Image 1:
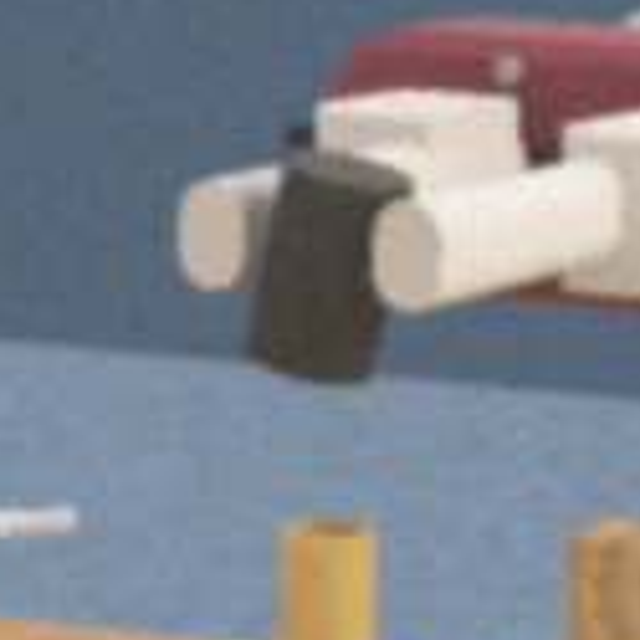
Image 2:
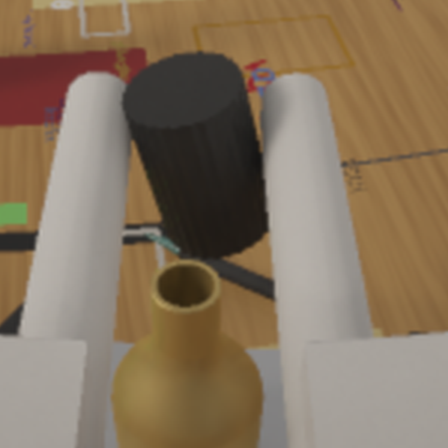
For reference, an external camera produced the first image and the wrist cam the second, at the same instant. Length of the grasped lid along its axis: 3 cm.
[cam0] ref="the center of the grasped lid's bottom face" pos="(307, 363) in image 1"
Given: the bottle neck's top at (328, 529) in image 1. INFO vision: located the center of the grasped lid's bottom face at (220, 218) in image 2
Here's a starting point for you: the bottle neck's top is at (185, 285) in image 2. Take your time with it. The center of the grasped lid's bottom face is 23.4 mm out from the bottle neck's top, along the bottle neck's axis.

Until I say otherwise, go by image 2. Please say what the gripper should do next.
Tilt the grasped lid's rear end 13° right, pivoting on its leading end. Move the grasped lid 6.4 mm left and 3.8 mm farther from the camera. Then guide it straight on.
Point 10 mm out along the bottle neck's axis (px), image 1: (329, 462)
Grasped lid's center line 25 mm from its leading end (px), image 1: (342, 201)
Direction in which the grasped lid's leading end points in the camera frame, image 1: [-0.21, 0.95, 0.24]
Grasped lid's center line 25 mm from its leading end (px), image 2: (188, 111)
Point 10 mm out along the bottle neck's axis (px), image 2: (185, 252)
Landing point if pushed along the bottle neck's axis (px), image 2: (218, 299)
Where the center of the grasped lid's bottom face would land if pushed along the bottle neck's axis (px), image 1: (304, 519)
